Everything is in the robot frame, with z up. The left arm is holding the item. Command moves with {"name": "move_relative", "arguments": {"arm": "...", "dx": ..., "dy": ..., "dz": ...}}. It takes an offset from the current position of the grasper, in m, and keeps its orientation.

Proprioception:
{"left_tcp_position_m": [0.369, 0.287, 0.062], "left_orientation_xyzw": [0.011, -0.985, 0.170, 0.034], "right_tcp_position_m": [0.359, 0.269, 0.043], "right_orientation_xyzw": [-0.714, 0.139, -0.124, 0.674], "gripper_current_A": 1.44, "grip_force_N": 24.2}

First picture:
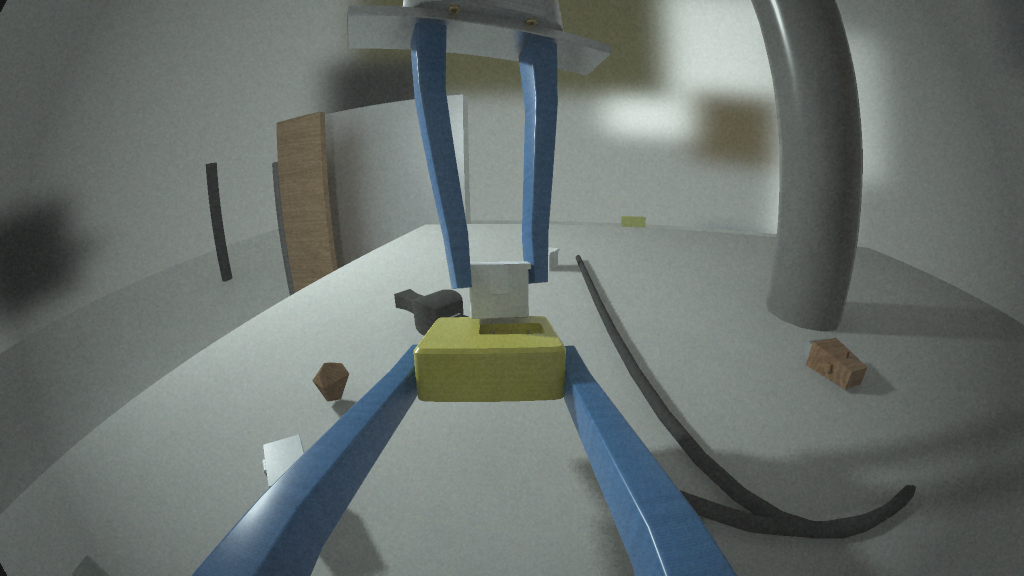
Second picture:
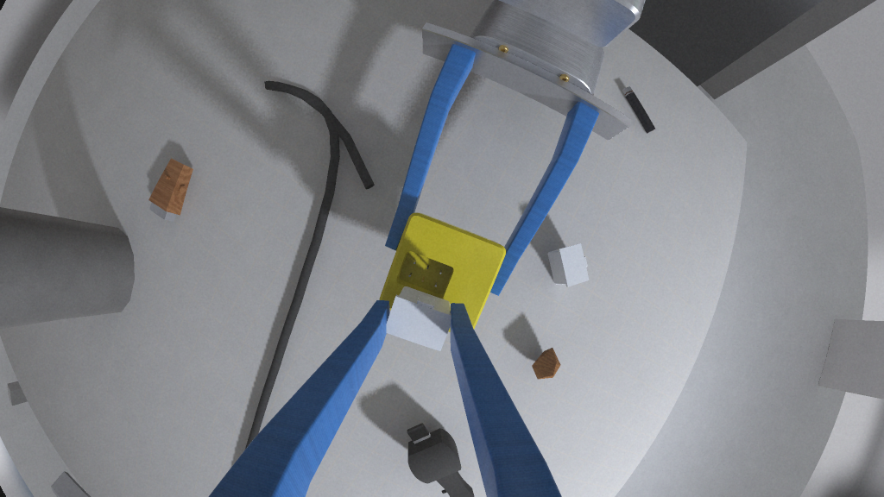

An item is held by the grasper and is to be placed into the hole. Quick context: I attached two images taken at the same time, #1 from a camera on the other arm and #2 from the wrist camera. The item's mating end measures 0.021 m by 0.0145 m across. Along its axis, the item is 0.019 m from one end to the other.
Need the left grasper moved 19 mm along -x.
{"name": "move_relative", "arguments": {"arm": "left", "dx": -0.019, "dy": 0.000, "dz": 0.000}}
